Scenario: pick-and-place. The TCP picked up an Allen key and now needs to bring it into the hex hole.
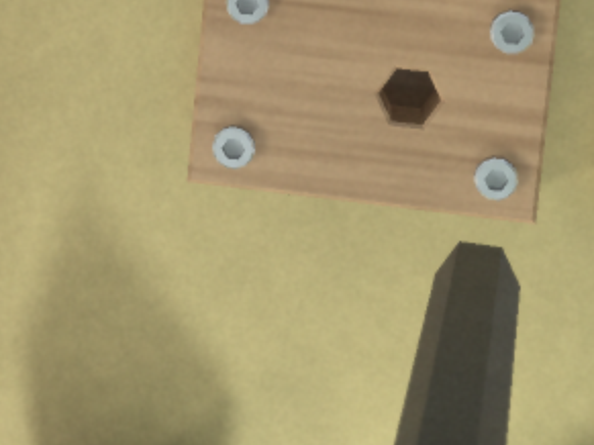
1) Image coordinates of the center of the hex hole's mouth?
x=409, y=97
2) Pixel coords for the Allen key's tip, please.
x=477, y=278
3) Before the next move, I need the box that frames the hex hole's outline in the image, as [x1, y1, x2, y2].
[380, 69, 439, 125]
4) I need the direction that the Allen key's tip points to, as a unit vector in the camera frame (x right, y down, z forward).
[0.22, -0.05, 0.97]
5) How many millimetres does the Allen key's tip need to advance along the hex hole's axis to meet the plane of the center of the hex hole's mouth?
Hard to tell from nearly end-on: roughly 52 to 74 mm. A look from the side would settle it.
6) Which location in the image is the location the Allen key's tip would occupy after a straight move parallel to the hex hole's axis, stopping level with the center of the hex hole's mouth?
x=440, y=79
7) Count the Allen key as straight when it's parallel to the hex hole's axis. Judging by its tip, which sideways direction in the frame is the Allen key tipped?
Right
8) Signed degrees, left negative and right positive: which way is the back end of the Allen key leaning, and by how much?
-7°
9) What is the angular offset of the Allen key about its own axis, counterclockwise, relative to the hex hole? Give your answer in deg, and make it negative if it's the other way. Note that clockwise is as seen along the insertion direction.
1
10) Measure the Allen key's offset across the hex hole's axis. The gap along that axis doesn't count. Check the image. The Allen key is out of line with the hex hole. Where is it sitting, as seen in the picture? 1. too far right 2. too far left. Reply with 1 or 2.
1
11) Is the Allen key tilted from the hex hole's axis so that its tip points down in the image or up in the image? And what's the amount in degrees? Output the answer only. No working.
down, 1°
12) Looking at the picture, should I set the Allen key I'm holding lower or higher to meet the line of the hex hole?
lower
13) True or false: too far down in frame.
False
